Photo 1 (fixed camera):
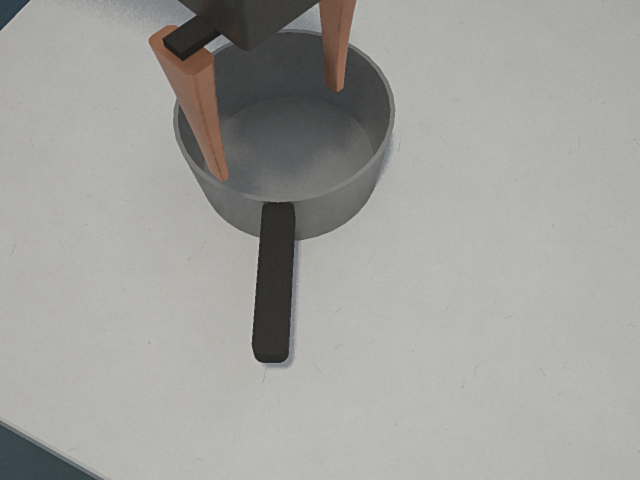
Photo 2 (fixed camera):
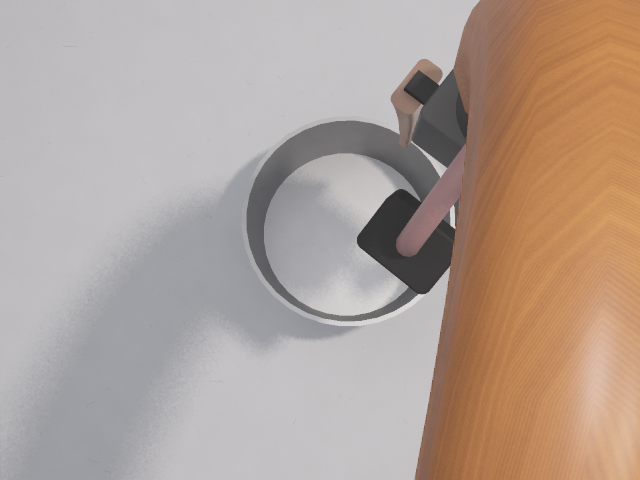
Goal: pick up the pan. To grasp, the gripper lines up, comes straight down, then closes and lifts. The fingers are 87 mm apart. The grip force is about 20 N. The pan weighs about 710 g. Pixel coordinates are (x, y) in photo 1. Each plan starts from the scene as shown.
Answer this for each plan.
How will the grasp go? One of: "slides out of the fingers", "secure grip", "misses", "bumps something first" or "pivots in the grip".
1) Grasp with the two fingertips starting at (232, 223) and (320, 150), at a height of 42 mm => pivots in the grip
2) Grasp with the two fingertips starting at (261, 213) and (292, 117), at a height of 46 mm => bumps something first
